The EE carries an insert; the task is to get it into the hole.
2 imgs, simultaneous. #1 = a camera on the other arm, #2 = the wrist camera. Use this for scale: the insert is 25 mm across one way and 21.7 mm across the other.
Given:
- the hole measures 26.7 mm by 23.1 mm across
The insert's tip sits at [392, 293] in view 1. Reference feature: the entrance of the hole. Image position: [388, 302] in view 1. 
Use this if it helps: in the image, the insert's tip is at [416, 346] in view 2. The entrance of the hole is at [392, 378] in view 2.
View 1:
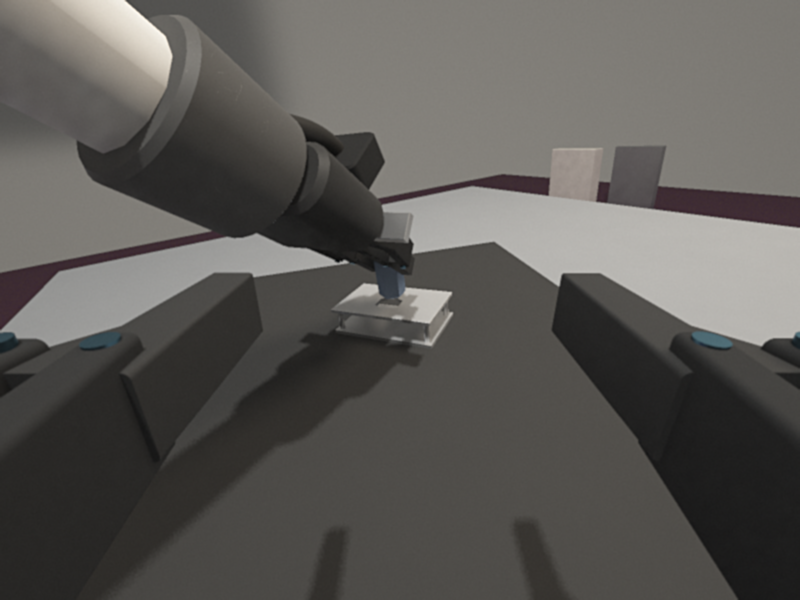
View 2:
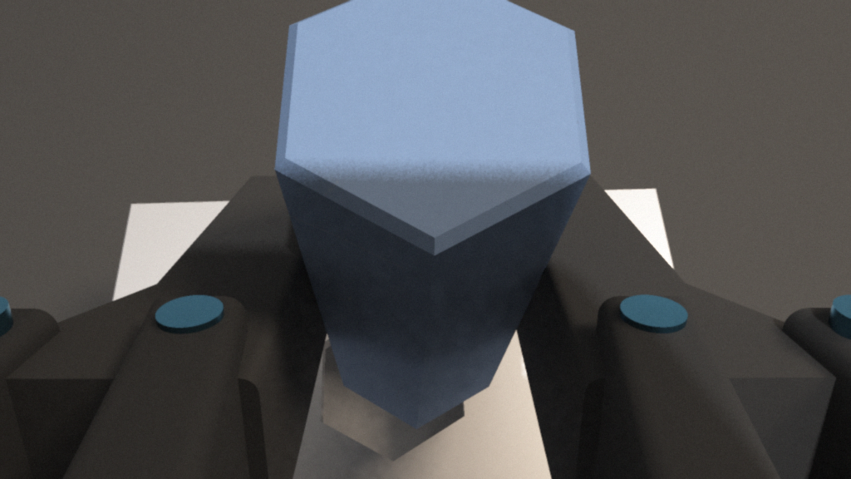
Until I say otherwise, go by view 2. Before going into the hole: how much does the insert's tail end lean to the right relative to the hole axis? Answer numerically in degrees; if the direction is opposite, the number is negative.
1
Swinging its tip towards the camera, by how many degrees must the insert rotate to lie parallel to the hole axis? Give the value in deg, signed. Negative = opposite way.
4
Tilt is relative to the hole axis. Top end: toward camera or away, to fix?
away
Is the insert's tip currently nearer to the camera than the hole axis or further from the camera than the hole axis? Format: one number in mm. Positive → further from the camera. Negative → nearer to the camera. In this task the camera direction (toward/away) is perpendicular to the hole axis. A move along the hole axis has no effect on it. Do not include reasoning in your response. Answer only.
1.4
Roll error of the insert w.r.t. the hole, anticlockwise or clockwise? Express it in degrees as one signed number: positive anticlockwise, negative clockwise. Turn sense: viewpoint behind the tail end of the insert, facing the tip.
-2
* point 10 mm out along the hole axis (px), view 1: [387, 293]
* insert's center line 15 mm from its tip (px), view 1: [390, 278]
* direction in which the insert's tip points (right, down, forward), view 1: [0.10, 0.86, 0.51]
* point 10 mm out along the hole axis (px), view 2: [389, 357]
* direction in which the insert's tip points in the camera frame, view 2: [-0.03, 0.42, 0.91]
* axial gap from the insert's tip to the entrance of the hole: 9.9 mm
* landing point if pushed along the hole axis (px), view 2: [417, 367]
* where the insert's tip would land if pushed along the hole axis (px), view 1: [393, 302]
